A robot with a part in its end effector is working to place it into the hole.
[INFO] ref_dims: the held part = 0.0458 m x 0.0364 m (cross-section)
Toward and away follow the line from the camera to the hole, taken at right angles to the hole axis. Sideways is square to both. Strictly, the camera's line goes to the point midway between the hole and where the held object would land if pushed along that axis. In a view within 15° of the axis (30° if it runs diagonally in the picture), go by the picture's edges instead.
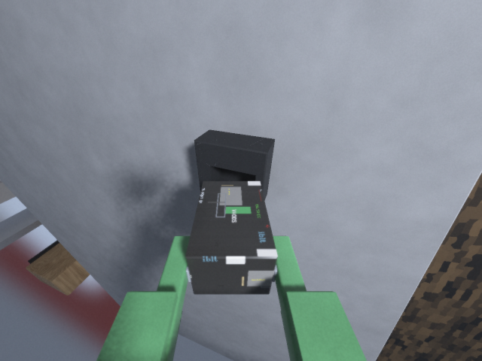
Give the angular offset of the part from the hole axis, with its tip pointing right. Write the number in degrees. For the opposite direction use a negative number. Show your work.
Tip at (231, 198)
50 mm back along its center line: (231, 247)
If it were straight, that would be at (203, 244)
The difference has a component of 25.0 px right
At about 1.55 px/mm, that's 25.0 / 1.55 = 16.1 mm
Its rear end leans asin(16.1 / 50) = 19° that way, so its tip points left
So: -19
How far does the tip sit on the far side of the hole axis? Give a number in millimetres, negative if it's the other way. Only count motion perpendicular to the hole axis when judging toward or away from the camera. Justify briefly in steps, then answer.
Tip at (231, 198), hole at (232, 186)
Gap along the axis ≈ 35.3 mm
Pushed straight in, it lands at (244, 177)
Its miss has a component of 14.3 px toward the camera
Scale that way ≈ 0.74 px/mm
Offset = 14.3 / 0.74 = 19.3 mm
So: -19.3
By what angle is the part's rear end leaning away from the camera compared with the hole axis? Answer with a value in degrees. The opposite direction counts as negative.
-11
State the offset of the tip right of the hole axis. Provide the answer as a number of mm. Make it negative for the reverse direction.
5.9
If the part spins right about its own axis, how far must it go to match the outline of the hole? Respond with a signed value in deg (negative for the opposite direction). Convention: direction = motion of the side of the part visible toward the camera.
0
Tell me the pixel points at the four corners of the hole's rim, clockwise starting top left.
(210, 165), (255, 175), (253, 206), (212, 195)
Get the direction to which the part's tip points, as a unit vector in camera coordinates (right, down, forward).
[0.00, -0.54, 0.84]
